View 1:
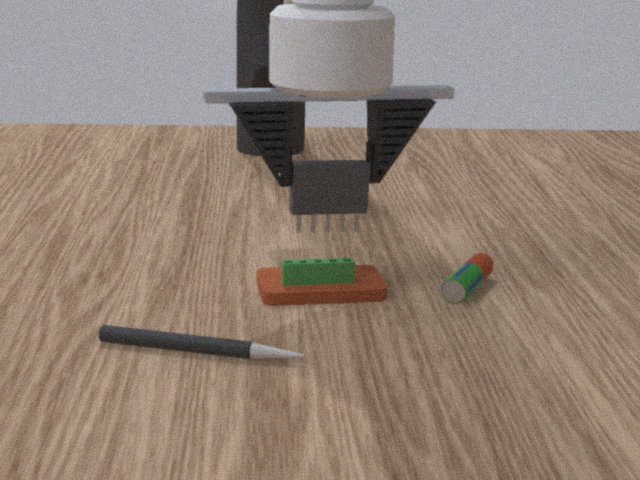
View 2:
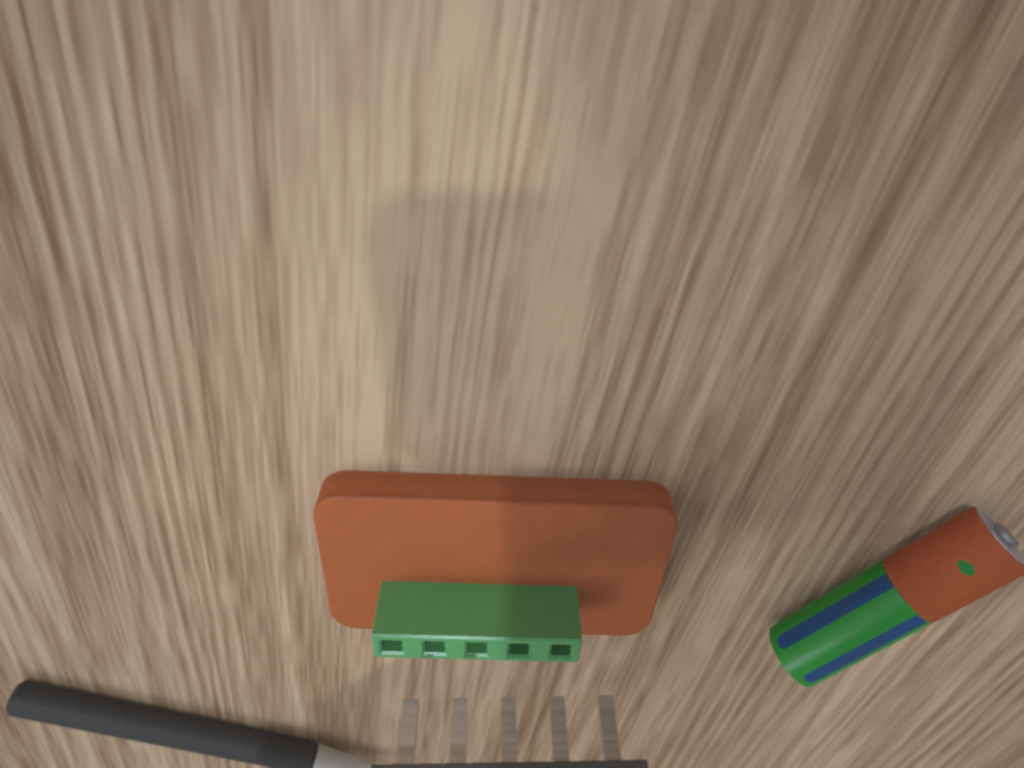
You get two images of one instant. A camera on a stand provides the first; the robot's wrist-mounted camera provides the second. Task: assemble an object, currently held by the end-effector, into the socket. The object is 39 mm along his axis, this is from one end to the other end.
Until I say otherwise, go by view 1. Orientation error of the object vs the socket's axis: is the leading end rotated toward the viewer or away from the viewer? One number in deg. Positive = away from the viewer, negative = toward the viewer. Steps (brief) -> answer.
If it were straight, the object would be seen about 73° from end-on
It's seen about 70° from end-on
Its back end leans 73 - 70 = 3° toward the viewer, so its leading end points away from the viewer
=> 3
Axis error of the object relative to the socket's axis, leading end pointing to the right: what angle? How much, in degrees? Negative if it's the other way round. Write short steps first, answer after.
Leading end at (327, 231)
30 mm back along its center line: (330, 178)
If it were straight, that would be at (328, 177)
The difference has a component of 1.5 px to the right
At about 1.88 px/mm, that's 1.5 / 1.88 = 0.8 mm
Its back end leans asin(0.8 / 30) = 2° that way, so its leading end points to the left
=> -2
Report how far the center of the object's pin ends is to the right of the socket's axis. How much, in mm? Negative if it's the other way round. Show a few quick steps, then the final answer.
Leading end at (327, 231), socket at (318, 260)
Gap along the axis ≈ 14.0 mm
Pushed straight in, it lands at (326, 255)
Its miss has a component of 7.8 px to the right
Scale that way ≈ 1.85 px/mm
Offset = 7.8 / 1.85 = 4.2 mm
=> 4.2
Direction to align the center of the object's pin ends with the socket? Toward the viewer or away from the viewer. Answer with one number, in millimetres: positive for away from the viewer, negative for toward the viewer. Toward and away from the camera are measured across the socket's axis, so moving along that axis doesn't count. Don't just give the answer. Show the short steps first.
View 1: leading end at (327, 231), socket at (318, 260)
View 2: leading end at (508, 700), socket at (476, 649)
Let g be the gap along the axis, d the offset away from view 1's camera, and s the offset to the right in view 1
s ≈ 4.2 mm
In view 1 it looks 16.0 mm out along the axis: 0.95 g + 0.33 d = 16.0
In view 2 it looks 7.6 mm out along the axis: 0.84 g - 0.53 d + 0.09 s = 7.6
Solving: g = 13.9 mm, d = 8.4 mm
=> -8.4
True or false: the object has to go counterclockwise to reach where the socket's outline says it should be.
False.
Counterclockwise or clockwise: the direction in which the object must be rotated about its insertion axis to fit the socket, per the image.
clockwise
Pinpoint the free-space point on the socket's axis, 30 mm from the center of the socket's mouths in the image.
(319, 207)
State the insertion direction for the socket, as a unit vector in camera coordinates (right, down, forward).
[-0.02, 0.95, 0.31]
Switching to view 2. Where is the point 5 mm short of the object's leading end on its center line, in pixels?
(509, 731)
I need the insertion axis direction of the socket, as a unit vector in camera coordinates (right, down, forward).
[0.00, -0.59, 0.81]
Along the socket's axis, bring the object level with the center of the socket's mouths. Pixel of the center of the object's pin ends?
(508, 626)
